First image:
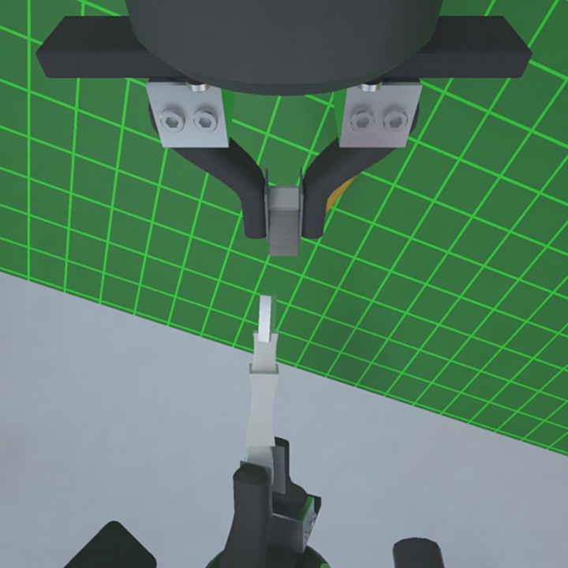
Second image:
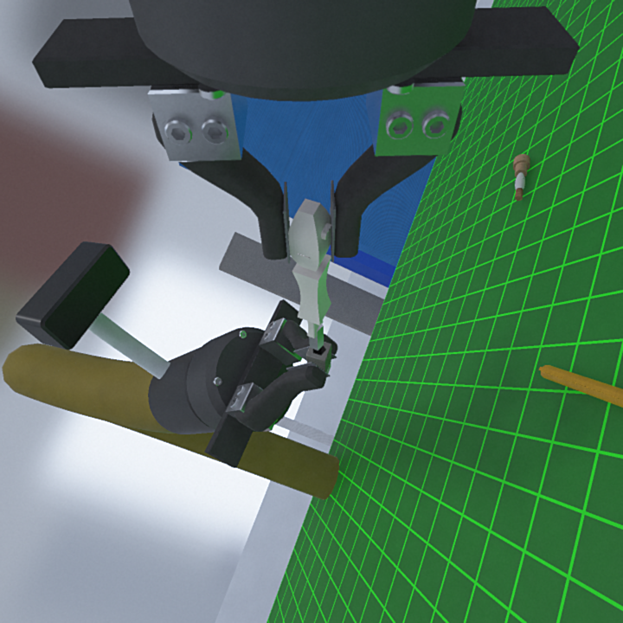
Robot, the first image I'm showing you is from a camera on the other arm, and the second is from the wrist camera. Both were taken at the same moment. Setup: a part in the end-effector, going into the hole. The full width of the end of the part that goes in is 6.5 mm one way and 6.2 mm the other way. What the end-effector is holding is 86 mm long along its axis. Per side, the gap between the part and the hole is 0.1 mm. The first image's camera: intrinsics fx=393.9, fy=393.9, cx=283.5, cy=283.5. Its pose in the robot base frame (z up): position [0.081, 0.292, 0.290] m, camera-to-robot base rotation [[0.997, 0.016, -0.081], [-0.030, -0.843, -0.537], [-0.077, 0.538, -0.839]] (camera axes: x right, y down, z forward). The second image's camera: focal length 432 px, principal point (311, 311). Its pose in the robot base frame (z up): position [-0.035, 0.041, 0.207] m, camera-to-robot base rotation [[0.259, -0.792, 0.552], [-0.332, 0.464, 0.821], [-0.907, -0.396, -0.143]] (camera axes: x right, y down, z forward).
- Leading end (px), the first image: (267, 294)
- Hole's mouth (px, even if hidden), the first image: (284, 254)
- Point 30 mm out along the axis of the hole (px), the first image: (284, 333)
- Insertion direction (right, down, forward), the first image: [0.00, -0.98, -0.20]
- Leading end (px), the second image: (316, 344)
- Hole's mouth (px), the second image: (319, 349)
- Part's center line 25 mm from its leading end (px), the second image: (314, 315)
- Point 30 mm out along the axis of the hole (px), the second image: (318, 314)
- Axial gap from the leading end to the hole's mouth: 15 mm
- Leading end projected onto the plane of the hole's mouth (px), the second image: (316, 359)
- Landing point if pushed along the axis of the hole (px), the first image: (267, 254)

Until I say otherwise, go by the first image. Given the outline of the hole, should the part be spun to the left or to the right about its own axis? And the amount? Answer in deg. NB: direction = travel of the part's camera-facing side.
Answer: 5° left

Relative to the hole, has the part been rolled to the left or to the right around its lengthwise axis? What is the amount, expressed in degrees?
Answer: 5° right

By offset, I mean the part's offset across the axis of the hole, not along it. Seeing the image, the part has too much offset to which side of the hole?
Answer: The left

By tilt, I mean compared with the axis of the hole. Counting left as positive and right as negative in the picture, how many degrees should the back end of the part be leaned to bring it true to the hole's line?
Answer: -3°

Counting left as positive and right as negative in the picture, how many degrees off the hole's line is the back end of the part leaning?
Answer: 3°

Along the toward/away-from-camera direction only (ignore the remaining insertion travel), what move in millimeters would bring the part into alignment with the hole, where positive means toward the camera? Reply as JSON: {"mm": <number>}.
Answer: {"mm": 1}

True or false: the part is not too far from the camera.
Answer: False

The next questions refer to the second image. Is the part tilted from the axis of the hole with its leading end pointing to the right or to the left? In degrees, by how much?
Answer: 1° right
